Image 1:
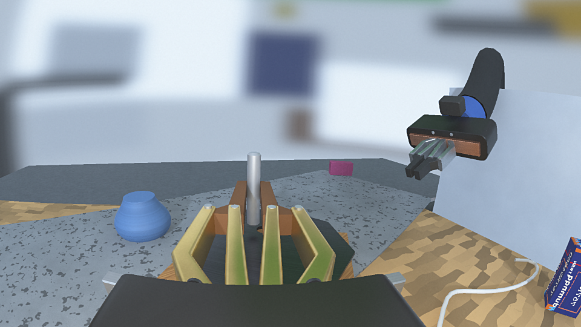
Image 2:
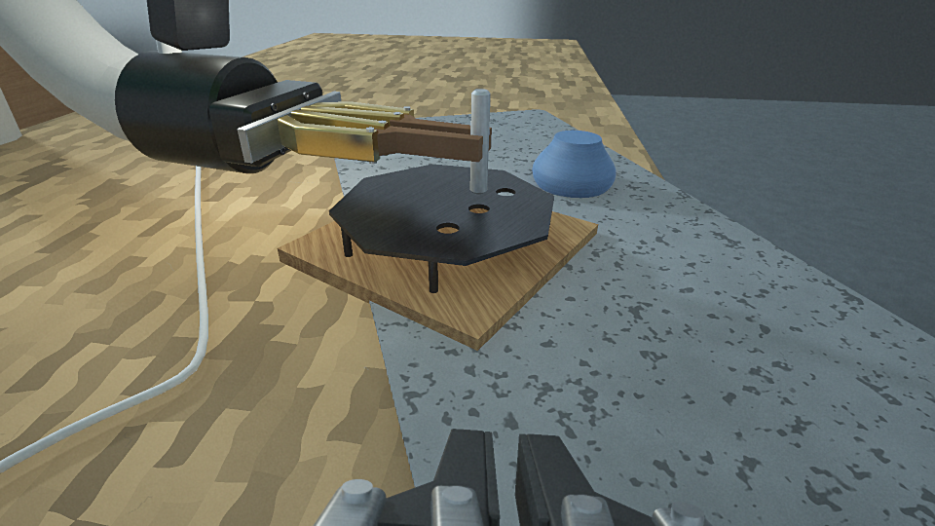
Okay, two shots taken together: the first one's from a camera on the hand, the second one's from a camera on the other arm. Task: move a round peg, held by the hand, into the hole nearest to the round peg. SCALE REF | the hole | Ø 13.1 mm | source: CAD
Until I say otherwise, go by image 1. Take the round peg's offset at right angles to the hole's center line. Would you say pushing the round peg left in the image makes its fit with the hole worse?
Yes
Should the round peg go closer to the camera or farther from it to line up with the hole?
Farther
